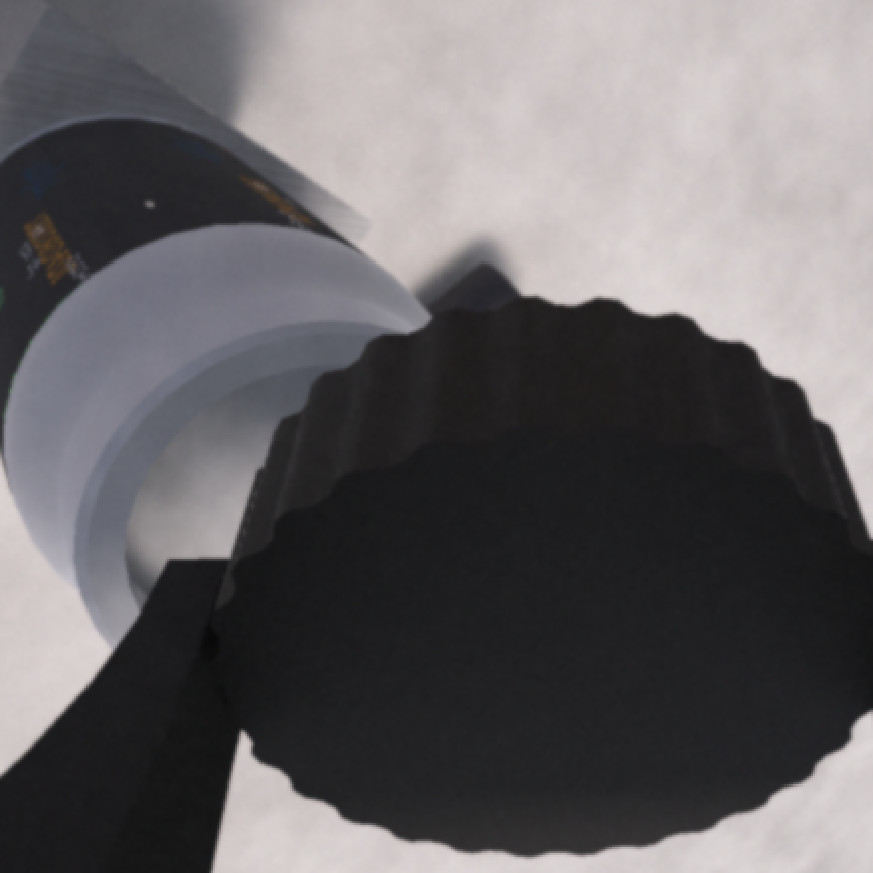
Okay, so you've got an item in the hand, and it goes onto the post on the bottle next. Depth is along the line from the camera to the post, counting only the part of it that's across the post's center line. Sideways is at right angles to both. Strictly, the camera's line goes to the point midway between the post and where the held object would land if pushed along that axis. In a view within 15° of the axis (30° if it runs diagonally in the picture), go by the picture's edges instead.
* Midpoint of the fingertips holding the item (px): (560, 590)
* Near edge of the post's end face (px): (180, 386)
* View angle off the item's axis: 45 degrees
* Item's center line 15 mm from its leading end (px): (562, 670)
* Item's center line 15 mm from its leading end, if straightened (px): (643, 632)
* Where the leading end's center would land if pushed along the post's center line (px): (418, 414)
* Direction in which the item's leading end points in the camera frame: [-0.08, -0.67, 0.74]
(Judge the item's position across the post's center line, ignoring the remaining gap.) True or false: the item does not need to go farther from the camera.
False
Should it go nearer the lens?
No
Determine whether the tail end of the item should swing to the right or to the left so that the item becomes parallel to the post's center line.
Right
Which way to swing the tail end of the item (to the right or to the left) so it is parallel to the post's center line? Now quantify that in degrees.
Right, 31 degrees
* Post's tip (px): (321, 532)
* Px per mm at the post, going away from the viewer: 6.8
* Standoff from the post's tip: 34.8 mm
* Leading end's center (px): (559, 551)
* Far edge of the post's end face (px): (427, 641)
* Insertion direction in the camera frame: [-0.56, -0.45, 0.70]
